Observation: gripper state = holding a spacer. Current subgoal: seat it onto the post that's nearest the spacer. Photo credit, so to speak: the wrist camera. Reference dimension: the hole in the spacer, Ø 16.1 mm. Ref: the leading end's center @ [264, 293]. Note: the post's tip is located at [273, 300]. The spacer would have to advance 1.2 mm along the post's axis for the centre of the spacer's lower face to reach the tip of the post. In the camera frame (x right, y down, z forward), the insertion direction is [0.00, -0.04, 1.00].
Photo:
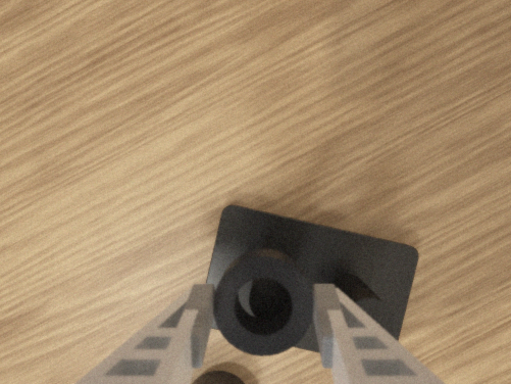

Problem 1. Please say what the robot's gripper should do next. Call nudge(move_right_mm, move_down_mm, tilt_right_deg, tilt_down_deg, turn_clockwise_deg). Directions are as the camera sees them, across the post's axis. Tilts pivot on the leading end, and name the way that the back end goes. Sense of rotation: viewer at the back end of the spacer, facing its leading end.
nudge(2.9, 2.6, 0, 0, 0)
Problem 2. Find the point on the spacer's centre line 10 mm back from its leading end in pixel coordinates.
[263, 301]
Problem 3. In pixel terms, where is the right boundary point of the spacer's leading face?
[309, 293]
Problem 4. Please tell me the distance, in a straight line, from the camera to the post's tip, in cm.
13.7 cm
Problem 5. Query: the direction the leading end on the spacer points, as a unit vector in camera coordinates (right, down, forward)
[0.00, -0.05, 1.00]
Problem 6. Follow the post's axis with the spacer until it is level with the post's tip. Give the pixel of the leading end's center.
[264, 292]
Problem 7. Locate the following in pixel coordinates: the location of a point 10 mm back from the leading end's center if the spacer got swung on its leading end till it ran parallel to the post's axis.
[263, 301]
